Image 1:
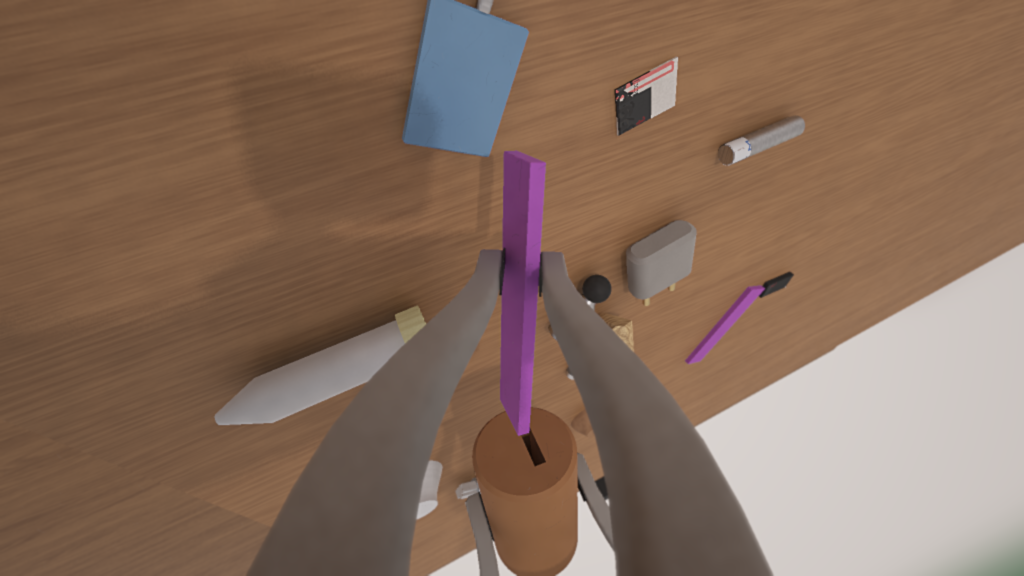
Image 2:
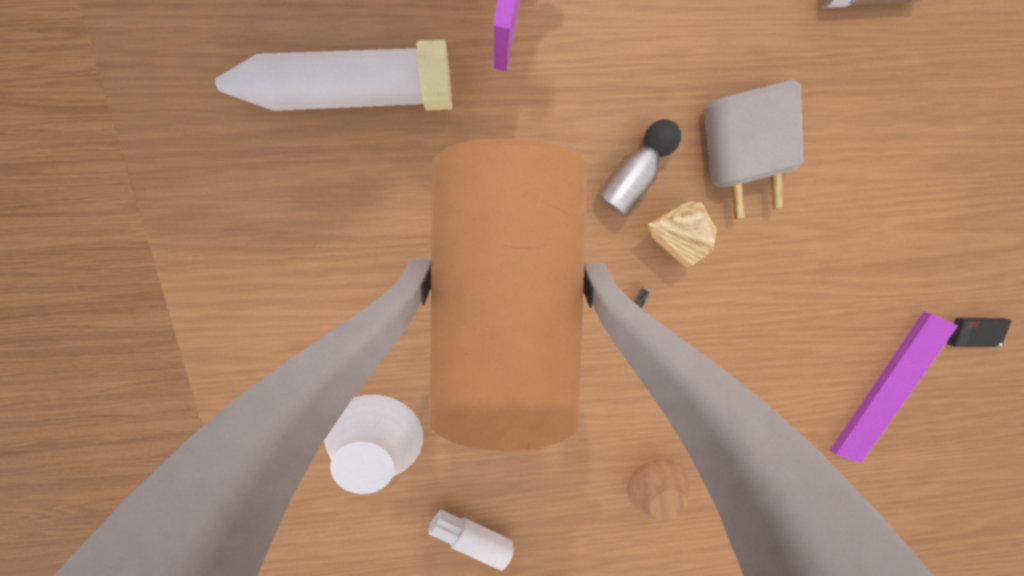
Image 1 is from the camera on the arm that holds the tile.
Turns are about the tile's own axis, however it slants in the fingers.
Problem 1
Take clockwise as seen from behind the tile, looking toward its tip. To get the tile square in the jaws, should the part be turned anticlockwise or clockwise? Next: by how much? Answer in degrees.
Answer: clockwise, 22.7 deg
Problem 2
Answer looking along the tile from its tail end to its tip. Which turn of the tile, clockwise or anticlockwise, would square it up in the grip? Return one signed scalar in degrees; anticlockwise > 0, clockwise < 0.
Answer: -22.7
